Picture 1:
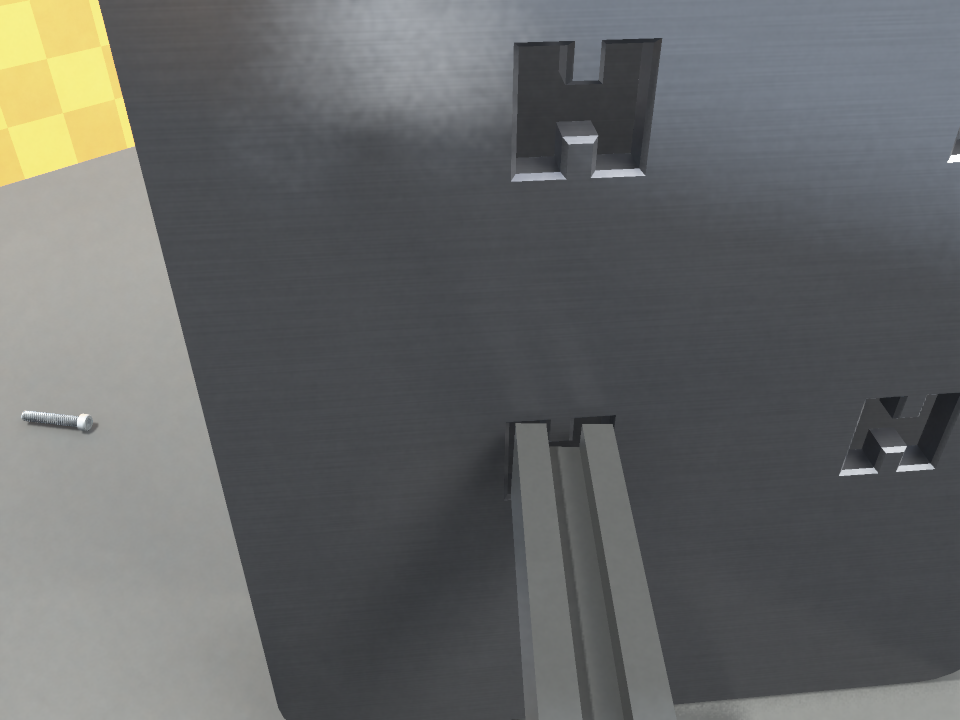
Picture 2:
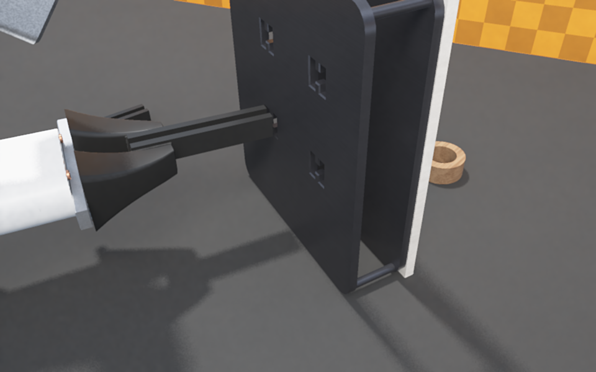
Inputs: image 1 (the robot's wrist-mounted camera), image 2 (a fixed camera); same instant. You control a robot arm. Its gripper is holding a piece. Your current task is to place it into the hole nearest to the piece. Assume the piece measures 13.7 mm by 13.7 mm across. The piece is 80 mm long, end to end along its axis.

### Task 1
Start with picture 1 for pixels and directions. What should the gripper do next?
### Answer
Tilt the piece's back end 4 degrees right and 2 degrees away from the camera, pivoting on its leading end. Move the piece 1 mm away from the camera. Then push it straight in.
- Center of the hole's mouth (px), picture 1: (558, 459)
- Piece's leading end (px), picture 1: (560, 459)
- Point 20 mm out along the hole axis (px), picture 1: (583, 566)
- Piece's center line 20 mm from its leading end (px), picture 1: (574, 566)
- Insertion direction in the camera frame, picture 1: [-0.10, -0.60, 0.79]
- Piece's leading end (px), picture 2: (268, 120)
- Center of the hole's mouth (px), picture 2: (271, 122)
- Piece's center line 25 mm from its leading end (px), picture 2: (227, 129)
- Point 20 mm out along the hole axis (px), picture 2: (240, 131)
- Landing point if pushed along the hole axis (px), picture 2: (271, 119)
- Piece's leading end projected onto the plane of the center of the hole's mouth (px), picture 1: (558, 451)
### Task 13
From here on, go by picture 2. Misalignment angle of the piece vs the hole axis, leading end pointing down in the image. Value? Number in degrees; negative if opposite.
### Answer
+4
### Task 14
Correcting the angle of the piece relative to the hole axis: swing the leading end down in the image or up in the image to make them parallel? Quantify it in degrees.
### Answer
4 degrees up
